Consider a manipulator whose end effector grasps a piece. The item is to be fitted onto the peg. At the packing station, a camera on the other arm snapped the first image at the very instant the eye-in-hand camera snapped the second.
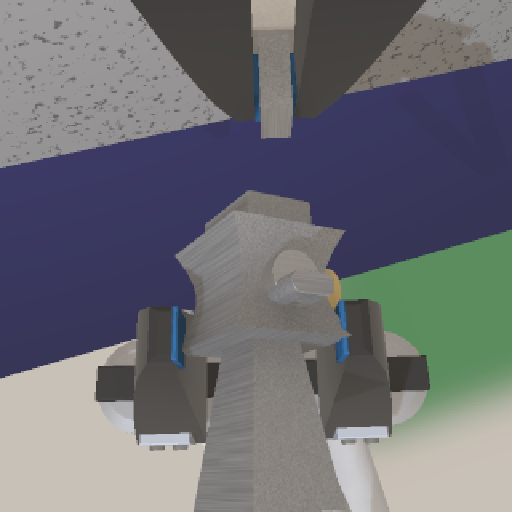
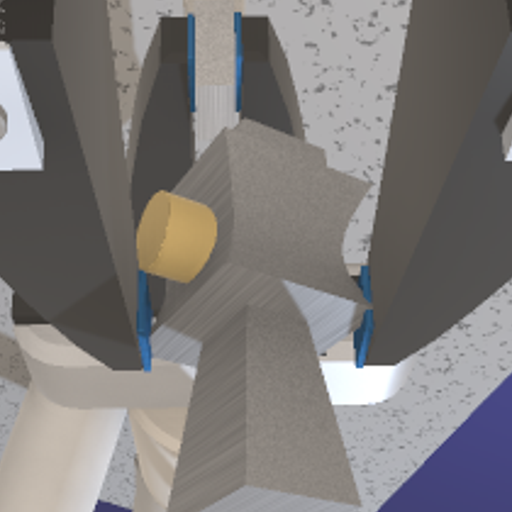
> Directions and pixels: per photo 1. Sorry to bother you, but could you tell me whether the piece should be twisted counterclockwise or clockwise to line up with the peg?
Counterclockwise
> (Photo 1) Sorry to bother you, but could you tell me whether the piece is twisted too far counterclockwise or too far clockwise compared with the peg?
Clockwise
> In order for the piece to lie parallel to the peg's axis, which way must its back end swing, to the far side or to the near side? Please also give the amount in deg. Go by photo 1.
Far side, 1 deg
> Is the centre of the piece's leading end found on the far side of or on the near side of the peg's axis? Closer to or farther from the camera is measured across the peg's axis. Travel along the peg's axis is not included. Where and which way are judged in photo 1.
Far side
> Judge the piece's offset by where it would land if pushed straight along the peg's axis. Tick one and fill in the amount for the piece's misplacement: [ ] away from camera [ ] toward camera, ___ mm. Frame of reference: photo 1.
Away from camera, 9 mm
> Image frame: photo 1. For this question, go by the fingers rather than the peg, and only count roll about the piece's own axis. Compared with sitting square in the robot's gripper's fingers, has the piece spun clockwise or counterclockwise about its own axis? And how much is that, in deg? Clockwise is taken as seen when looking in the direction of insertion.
Clockwise, 30 deg
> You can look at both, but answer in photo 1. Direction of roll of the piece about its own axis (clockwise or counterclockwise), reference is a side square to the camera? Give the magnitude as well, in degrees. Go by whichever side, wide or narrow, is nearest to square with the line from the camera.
Clockwise, 30 deg
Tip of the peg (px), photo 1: (276, 123)
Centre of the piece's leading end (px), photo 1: (255, 214)
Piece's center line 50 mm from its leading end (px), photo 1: (262, 413)
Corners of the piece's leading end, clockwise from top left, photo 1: (202, 225), (248, 189), (311, 202), (261, 235)
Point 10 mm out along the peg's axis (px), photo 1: (278, 156)
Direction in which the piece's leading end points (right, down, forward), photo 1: [-0.03, -0.91, 0.42]
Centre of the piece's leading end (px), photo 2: (249, 173)
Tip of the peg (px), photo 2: (215, 113)
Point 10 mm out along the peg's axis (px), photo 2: (216, 152)
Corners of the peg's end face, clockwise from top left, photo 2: (194, 86), (235, 85), (235, 139), (197, 140)
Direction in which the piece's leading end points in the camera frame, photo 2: [-0.01, -0.94, 0.33]
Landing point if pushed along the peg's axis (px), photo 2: (247, 82)
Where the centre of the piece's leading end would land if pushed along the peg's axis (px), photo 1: (252, 139)
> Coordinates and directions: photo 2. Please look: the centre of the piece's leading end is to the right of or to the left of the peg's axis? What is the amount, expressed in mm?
Right, 7 mm
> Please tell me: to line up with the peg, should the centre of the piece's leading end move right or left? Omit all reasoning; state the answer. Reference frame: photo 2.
Left
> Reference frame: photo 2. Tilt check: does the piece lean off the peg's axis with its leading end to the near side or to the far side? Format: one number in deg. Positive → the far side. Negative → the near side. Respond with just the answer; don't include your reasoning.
-1
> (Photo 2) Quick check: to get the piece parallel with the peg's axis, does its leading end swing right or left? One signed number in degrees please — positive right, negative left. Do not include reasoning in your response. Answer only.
0
